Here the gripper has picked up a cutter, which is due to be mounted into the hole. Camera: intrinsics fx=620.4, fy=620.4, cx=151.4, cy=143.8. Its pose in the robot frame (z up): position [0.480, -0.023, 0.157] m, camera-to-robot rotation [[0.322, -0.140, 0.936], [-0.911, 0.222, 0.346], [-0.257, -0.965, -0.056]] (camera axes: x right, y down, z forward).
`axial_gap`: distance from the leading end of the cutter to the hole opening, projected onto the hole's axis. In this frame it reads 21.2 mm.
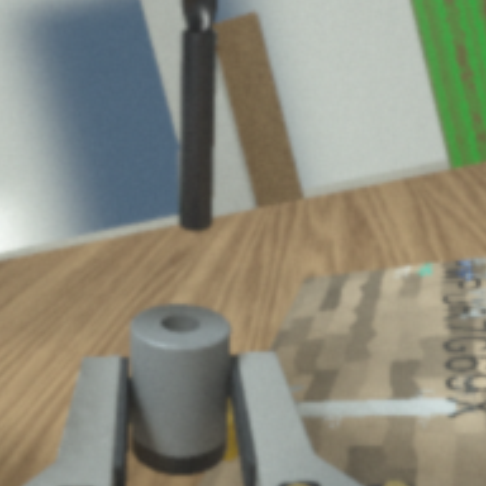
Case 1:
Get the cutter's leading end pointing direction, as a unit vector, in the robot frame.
[0.02, 0.29, -0.96]
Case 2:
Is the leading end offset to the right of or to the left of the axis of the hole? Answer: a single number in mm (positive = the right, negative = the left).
2.6
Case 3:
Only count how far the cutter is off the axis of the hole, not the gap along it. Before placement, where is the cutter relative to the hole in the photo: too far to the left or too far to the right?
It's too far to the right.
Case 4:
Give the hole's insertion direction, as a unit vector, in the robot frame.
[0.00, 0.28, -0.96]
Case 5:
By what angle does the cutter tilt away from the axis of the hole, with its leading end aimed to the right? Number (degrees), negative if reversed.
0
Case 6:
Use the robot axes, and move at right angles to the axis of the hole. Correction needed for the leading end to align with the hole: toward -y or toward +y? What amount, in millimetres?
+y, 2.5 mm
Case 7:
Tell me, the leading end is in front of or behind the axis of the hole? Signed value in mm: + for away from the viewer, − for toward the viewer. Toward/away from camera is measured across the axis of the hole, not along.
-0.2
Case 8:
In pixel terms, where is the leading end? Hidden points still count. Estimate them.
[195, 227]
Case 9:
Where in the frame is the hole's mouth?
[180, 323]
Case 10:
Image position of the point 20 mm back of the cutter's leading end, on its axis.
[197, 131]
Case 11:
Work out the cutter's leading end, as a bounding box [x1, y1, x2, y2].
[181, 223, 209, 231]
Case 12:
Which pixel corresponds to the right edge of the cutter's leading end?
[209, 227]
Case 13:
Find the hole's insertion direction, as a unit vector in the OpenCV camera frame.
[-0.01, 0.99, 0.15]
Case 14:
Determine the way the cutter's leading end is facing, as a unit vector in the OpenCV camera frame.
[-0.01, 0.98, 0.18]
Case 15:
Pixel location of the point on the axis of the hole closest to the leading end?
[182, 226]
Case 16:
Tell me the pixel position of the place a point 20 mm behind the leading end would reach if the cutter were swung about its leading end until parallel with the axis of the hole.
[197, 130]
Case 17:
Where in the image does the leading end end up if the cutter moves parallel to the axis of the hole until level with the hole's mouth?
[193, 324]
